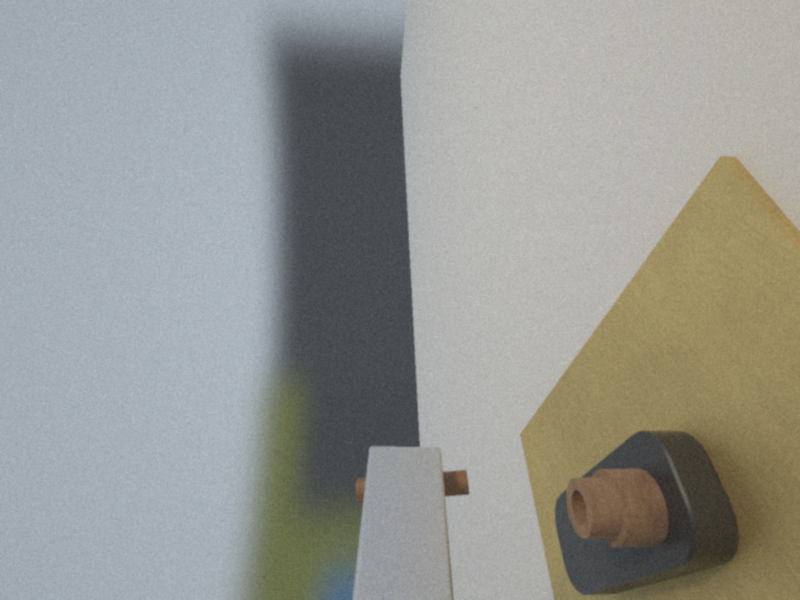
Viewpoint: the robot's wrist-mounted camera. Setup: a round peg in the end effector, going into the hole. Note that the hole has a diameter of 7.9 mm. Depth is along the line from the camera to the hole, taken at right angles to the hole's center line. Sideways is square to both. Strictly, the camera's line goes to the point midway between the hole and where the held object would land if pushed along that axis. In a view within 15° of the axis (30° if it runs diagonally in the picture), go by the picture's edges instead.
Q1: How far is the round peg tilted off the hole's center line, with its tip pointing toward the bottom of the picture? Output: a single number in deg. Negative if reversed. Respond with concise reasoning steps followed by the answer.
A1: Tip at [467, 482]
20 mm back along its center line: [391, 488]
If it were straight, that would be at [391, 482]
The difference has a component of 4.9 px toward the bottom of the picture
At about 4.15 px/mm, that's 4.9 / 4.15 = 1.2 mm
Its tail end leans asin(1.2 / 20) = 3° that way, so its tip points toward the top of the picture
Final answer: -3

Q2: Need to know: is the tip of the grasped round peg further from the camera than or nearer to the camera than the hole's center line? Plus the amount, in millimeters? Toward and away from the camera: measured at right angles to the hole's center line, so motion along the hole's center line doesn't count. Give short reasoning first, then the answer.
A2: Tip at [467, 482], hole at [578, 507]
Gap along the axis ≈ 26.2 mm
Pushed straight in, it lands at [565, 481]
Its miss has a component of 9.7 px further from the camera
Scale that way ≈ 1.68 px/mm
Offset = 9.7 / 1.68 = 5.8 mm
Final answer: Further, 5.8 mm

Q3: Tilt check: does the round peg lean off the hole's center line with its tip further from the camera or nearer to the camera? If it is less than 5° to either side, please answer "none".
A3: Nearer
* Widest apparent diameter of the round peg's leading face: 25 px
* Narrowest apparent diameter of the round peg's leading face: 1 px
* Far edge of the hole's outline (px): [571, 506]
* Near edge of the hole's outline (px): [586, 507]
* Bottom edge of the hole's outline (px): [581, 525]
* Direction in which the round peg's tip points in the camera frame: [0.99, -0.10, -0.06]
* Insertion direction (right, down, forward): [1.00, 0.02, 0.08]
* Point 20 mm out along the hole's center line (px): [499, 508]
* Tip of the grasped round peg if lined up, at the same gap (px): [474, 509]
